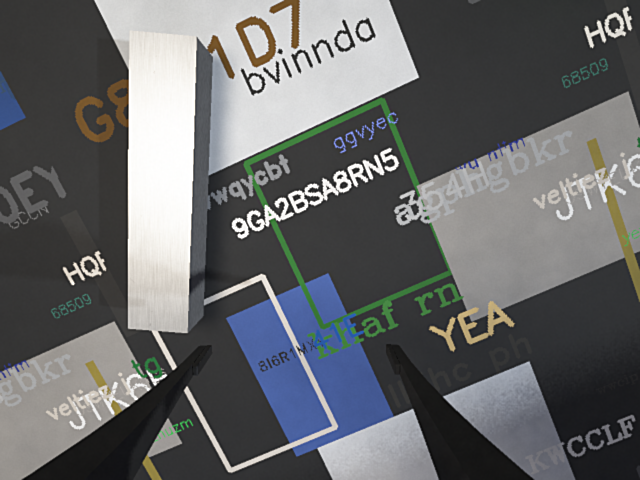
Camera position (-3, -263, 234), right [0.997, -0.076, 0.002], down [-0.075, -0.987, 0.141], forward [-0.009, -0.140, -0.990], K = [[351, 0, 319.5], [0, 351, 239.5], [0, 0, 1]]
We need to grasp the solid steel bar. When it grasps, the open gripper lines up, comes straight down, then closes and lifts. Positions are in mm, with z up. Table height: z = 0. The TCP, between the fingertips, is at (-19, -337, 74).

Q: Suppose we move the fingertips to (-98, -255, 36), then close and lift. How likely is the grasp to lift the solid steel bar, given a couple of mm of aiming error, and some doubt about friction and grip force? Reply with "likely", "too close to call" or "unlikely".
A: unlikely

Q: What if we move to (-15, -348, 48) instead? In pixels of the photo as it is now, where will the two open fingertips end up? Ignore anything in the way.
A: (236, 346) and (385, 346)

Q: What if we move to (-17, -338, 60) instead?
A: (223, 337) and (383, 336)

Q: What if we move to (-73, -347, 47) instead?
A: (132, 350) and (281, 350)

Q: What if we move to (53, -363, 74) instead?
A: (364, 388) and (535, 388)

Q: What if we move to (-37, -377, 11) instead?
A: (221, 363) and (344, 363)

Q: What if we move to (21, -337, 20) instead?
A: (301, 305) and (432, 305)

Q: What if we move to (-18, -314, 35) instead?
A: (229, 280) and (372, 279)
